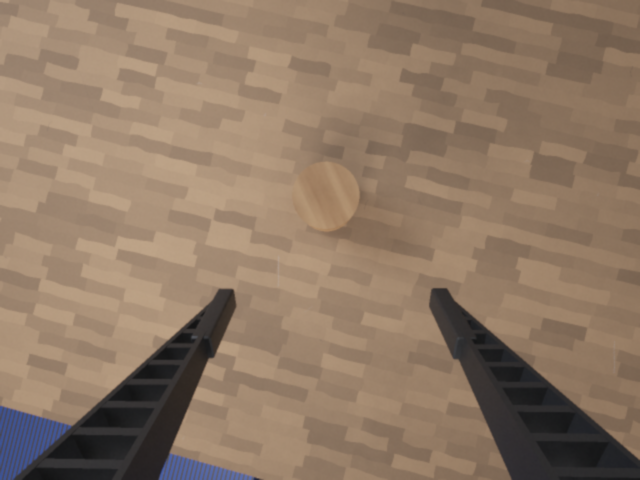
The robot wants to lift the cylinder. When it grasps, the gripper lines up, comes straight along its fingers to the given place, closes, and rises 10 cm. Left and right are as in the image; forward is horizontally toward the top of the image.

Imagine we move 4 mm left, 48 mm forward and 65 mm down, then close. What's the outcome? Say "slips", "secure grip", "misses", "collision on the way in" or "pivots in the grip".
secure grip

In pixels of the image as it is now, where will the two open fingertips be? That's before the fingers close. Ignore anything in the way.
[260, 205] and [391, 203]

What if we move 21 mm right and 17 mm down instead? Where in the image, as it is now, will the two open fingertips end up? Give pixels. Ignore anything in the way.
[288, 292] and [462, 291]

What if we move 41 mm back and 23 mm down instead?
[249, 370] and [415, 371]

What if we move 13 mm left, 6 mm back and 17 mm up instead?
[190, 320] and [409, 320]

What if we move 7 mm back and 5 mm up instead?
[232, 316] and [433, 317]
